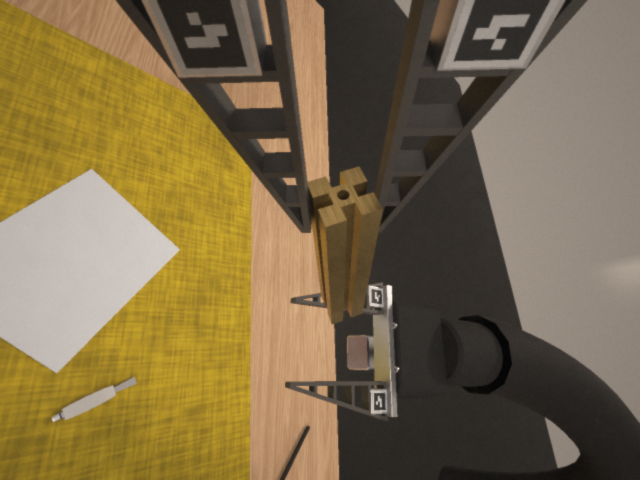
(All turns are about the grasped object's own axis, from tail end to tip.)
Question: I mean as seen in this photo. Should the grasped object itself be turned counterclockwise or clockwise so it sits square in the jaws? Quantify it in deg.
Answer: clockwise, 20°
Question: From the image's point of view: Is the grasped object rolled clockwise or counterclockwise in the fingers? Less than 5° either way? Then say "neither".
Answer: counterclockwise
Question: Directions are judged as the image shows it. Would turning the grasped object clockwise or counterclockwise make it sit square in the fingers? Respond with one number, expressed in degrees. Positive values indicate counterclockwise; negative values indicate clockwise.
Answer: -20
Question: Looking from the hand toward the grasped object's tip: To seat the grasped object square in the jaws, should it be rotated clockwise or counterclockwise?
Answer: clockwise
